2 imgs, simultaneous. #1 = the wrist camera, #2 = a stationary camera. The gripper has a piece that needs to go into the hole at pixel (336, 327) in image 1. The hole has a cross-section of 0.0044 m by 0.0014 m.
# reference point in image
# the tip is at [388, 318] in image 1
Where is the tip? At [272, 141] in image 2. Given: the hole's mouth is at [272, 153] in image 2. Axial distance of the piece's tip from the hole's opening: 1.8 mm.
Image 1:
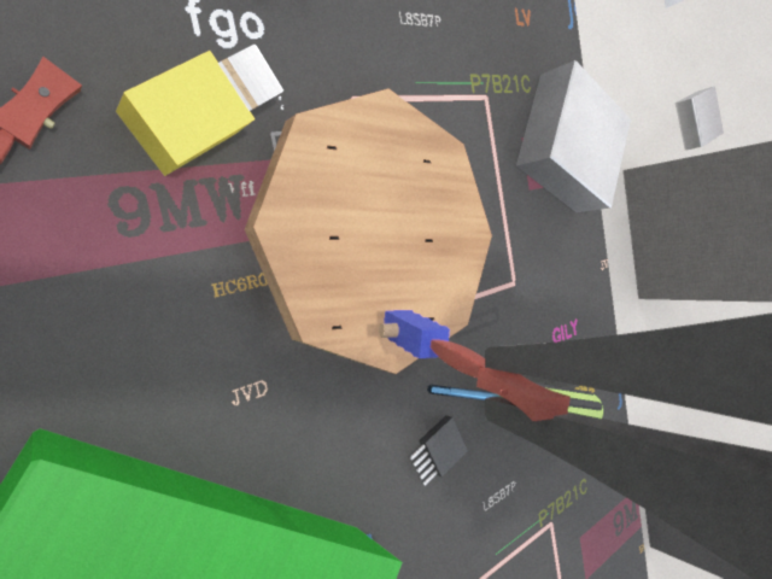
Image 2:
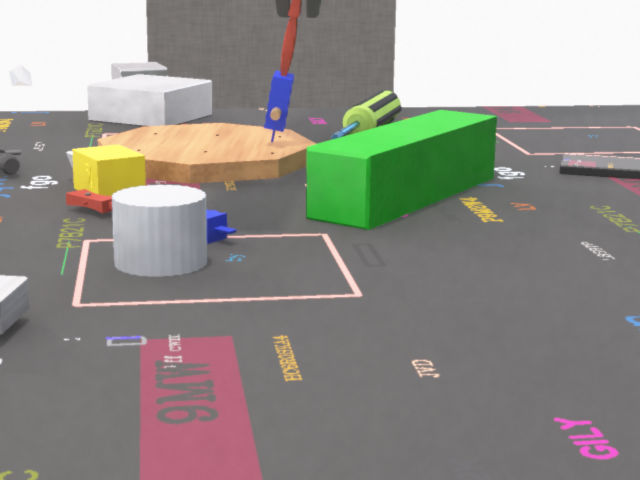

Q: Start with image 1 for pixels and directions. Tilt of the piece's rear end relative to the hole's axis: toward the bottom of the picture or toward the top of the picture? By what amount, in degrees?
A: down, 11°
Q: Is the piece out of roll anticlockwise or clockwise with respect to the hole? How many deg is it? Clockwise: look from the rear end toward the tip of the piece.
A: Can't tell exactly from this view: somewhere between 18° clockwise and 10° anticlockwise. A closer look or another angle would help.
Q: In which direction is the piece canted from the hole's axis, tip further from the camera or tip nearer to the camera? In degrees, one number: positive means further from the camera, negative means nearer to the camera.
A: 7
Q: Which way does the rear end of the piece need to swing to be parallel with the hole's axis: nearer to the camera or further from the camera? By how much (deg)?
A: further, 7°
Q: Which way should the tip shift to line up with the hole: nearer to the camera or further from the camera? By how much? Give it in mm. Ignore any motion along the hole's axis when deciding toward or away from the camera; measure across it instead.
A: nearer, 20.6 mm
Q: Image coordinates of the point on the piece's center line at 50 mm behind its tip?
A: [463, 359]
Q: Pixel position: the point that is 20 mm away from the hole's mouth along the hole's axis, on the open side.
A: [367, 331]
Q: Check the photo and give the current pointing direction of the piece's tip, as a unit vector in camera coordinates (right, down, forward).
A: [-0.43, -0.18, 0.88]
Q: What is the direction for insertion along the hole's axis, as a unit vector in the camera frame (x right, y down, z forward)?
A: [-0.57, 0.00, 0.82]
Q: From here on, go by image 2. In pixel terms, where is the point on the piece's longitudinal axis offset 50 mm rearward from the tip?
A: [289, 43]
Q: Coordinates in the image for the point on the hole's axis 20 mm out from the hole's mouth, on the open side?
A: [272, 111]
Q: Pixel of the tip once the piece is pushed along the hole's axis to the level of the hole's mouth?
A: [272, 144]
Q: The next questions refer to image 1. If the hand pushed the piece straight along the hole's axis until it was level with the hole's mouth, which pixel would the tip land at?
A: [385, 318]
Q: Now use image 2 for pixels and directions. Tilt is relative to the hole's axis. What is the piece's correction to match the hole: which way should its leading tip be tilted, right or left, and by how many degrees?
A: Right, 9 degrees
